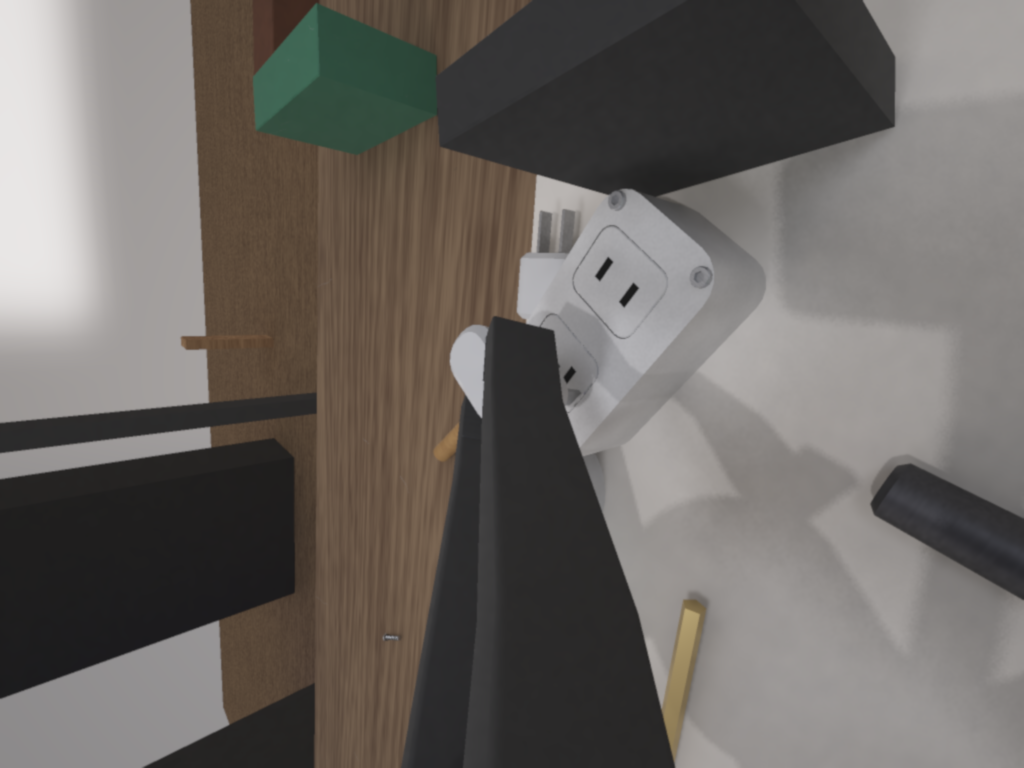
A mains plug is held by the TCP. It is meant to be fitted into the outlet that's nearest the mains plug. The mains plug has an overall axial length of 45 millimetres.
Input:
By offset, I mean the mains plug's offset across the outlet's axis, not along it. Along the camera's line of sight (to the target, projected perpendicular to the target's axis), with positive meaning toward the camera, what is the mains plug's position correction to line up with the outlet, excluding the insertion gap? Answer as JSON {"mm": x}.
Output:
{"mm": -2.6}
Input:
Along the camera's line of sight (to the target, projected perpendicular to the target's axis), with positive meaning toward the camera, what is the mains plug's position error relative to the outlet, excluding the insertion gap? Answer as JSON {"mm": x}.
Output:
{"mm": 2.6}
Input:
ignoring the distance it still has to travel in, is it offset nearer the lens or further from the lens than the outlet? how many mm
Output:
nearer the lens, 2.6 mm
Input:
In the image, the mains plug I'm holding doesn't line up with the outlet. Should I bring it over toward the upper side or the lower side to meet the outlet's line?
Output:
upper
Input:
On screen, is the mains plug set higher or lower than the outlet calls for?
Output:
lower
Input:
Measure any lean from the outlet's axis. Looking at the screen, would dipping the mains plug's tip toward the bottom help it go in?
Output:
No
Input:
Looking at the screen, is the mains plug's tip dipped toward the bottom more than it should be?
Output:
Yes
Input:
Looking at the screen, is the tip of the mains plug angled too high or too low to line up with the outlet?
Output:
Too low
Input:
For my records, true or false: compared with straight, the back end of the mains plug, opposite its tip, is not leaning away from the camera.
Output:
True
